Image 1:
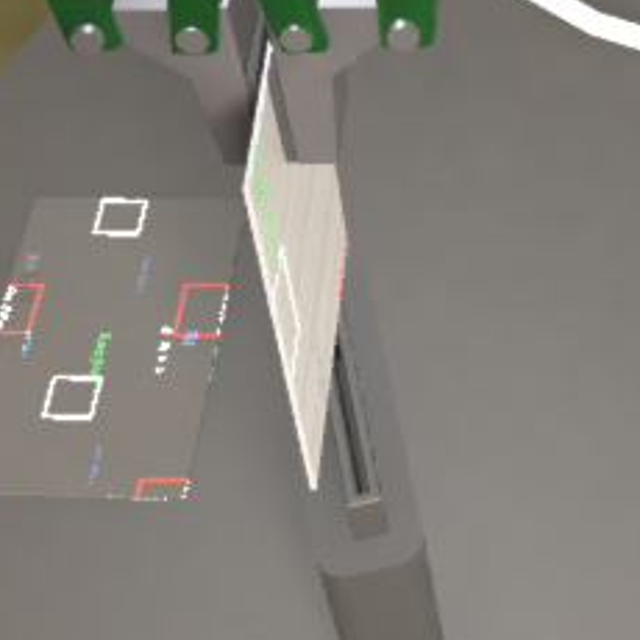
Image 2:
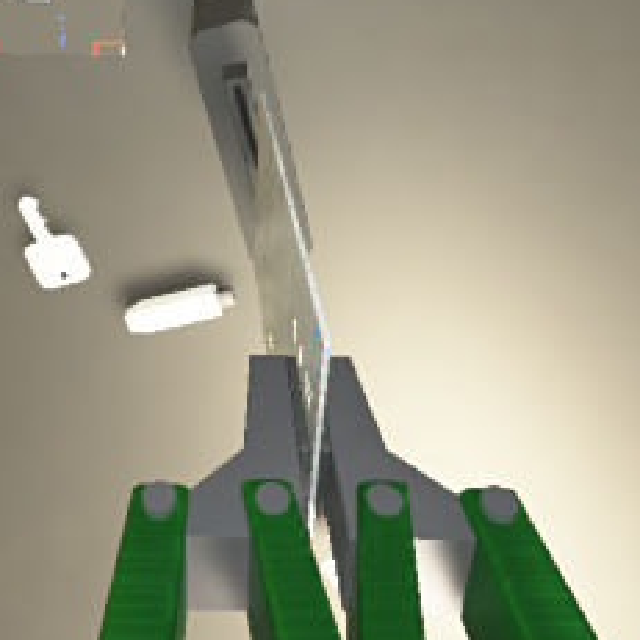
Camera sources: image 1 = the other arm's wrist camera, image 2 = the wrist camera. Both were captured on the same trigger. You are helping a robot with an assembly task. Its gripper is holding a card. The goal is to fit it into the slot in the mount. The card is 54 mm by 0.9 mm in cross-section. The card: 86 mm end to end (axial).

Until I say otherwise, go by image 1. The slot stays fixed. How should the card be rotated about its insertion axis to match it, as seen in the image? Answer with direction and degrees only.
counterclockwise 15 degrees
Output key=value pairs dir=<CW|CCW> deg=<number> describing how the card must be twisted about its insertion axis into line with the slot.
dir=CCW deg=15
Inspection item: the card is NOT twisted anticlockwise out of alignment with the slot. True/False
True
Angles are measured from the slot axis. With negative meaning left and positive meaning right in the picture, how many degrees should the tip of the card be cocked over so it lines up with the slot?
2°
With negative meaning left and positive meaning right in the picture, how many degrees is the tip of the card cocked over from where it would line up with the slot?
-2°
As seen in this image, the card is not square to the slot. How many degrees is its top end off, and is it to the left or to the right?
2 degrees, to the right
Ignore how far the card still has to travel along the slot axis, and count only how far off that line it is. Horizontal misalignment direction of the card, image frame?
left
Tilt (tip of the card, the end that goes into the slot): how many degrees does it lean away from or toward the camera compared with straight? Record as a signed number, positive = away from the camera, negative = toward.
3°
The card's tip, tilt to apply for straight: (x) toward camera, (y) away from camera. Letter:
x
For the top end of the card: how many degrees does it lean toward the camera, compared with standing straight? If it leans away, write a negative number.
+3°
